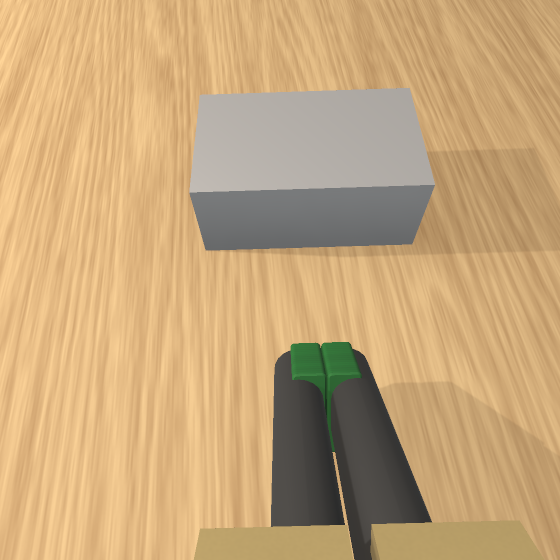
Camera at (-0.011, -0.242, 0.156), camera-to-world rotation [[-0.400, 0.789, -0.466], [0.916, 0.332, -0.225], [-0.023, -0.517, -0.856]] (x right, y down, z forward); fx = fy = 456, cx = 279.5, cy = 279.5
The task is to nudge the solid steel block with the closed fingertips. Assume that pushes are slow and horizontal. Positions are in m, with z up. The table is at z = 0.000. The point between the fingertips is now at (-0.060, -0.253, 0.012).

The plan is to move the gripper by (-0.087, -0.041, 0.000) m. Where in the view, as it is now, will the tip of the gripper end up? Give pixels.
(305, 163)

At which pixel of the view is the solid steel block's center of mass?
(306, 170)

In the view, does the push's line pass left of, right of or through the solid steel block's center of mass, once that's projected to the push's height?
Through it

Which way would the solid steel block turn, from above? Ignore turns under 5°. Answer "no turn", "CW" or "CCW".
no turn
